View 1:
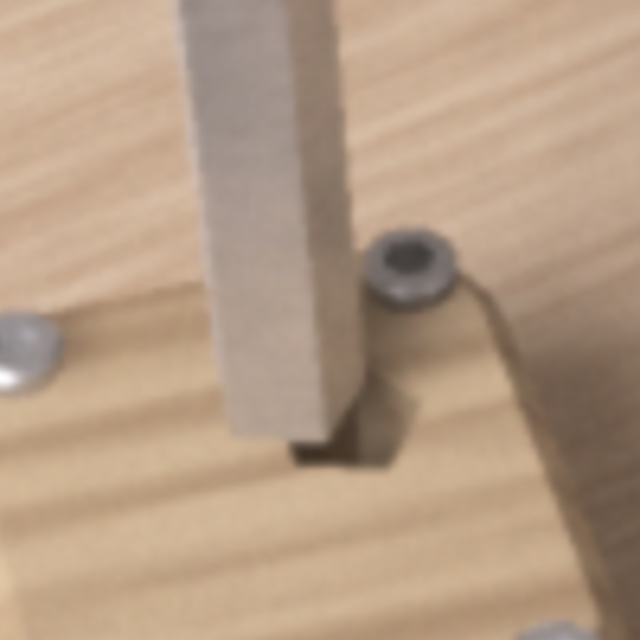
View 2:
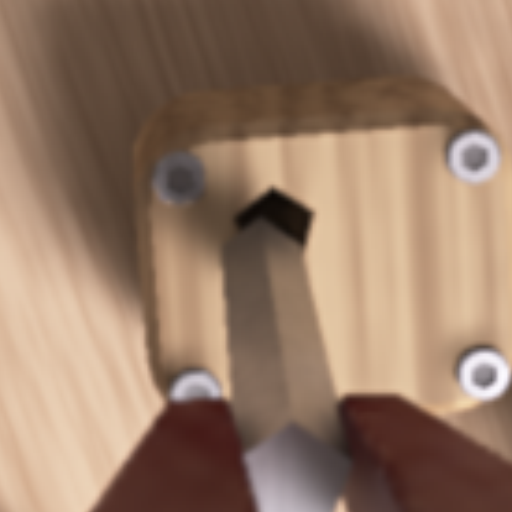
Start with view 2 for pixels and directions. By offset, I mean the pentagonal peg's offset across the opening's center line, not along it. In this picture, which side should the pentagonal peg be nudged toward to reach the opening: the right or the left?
It should be nudged toward the right.

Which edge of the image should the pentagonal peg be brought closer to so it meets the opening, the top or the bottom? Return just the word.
top

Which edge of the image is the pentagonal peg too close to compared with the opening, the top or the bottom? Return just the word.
bottom

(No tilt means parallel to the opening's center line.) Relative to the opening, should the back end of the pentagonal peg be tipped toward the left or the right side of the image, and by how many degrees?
Toward the right side, 2 degrees

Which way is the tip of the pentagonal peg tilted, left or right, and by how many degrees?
Right, 2 degrees

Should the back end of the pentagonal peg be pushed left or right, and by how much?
Right, 2°
